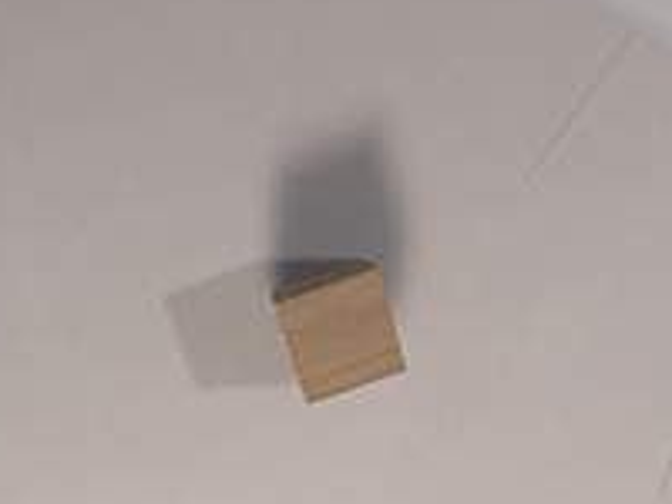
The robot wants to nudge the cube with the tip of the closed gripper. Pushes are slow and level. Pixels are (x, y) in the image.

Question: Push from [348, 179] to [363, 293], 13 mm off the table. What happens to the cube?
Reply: It slides, and turns clockwise by about 20° (seen from above).
